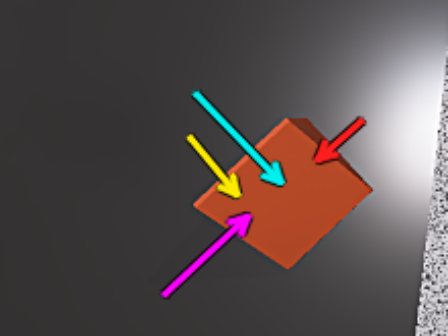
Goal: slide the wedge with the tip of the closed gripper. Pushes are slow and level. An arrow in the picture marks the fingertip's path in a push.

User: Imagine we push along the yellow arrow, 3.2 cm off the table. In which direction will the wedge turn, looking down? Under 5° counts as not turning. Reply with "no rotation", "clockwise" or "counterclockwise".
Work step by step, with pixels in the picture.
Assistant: The push goes from [190, 137] to [237, 194].
In the picture, it goes mostly down.
The center of mass is at [281, 184]. Projected to the push's height, it's at [271, 187].
The push's line passes left of the center of mass.
Pushing down, left of the center of mass, turns it counterclockwise.
Answer: counterclockwise
